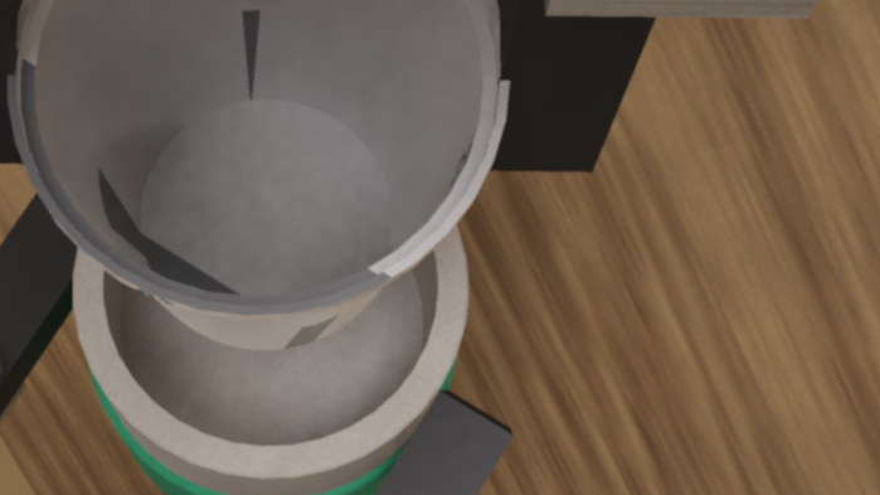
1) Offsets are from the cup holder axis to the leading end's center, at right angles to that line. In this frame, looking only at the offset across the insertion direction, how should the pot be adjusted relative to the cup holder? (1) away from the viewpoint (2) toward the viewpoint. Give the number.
2

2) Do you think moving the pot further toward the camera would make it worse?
No

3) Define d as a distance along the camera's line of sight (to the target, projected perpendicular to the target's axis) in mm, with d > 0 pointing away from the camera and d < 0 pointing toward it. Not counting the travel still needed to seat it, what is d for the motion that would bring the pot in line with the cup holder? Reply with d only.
-6.4

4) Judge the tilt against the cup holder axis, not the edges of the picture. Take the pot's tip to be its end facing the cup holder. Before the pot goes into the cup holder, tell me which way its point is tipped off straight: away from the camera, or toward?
Away

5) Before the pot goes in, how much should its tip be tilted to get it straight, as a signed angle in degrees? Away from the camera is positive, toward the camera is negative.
-4°
